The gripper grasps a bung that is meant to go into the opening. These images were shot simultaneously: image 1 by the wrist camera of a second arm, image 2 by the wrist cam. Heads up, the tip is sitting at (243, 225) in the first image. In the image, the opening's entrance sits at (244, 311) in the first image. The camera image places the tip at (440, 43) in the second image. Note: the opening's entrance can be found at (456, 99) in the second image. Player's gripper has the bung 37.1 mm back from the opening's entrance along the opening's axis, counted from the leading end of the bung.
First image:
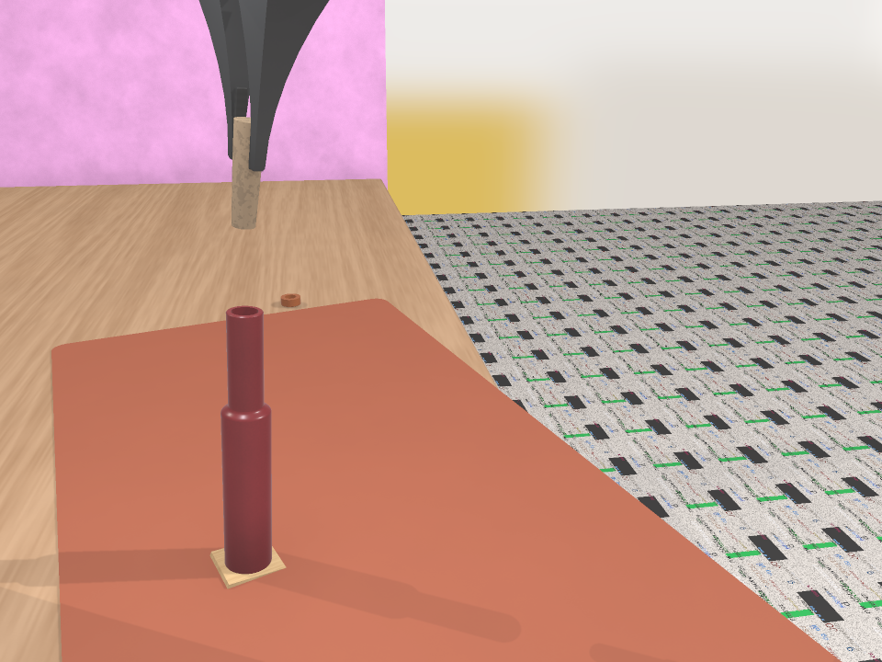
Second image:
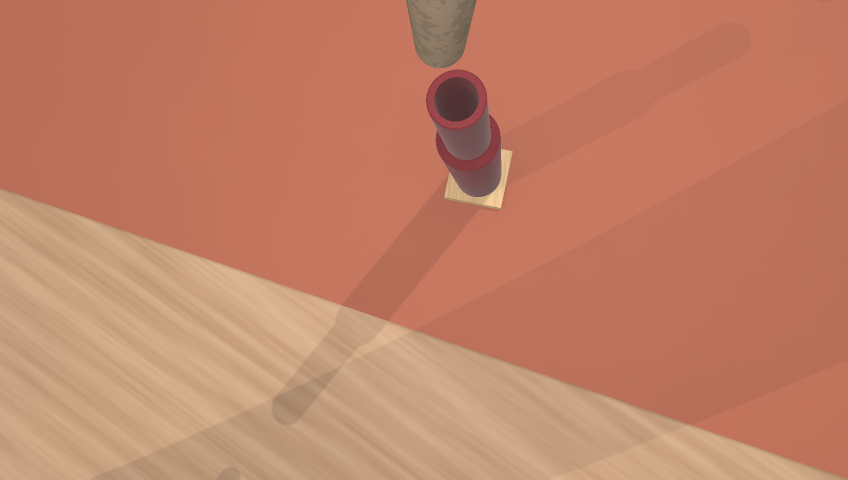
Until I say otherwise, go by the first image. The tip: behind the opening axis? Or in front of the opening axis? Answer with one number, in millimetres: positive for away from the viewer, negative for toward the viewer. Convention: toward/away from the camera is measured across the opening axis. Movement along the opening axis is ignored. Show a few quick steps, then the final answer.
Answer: The first image: tip at (243, 225), opening at (244, 311)
The second image: tip at (440, 43), opening at (456, 99)
Let g be the gap along the axis, d the offset away from the first image's camera, and s the offset to the right in the first image
s ≈ 0.1 mm
In the first image it looks 35.2 mm out along the axis: 0.95 g + 0.32 d = 35.2
In the second image it looks 0.0 mm across the axis (right is positive): -0.69 d + 0.72 s = 0.0
Solving: g = 37.0 mm, d = 0.1 mm
Final answer: 0.1
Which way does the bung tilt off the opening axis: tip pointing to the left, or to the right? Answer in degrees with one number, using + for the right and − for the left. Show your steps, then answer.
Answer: Tip at (243, 225)
30 mm back along its center line: (247, 153)
If it were straight, that would be at (242, 151)
The difference has a component of 5.2 px to the right
At about 2.6 px/mm, that's 5.2 / 2.6 = 2.0 mm
Its tail end leans asin(2.0 / 30) = 4° that way, so its tip points to the left
Final answer: -4
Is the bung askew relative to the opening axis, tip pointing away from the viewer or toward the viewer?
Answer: Away
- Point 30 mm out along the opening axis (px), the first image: (243, 242)
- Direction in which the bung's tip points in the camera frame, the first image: [-0.16, 0.90, 0.41]
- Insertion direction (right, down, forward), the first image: [-0.07, 0.94, 0.33]
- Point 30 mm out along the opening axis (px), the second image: (443, 56)
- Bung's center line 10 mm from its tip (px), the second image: (440, 19)
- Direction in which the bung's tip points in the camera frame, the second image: [0.02, 0.04, 1.00]
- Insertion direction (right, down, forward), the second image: [0.14, 0.03, 0.99]
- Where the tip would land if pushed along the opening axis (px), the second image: (456, 99)
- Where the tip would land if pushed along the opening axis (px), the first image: (244, 311)
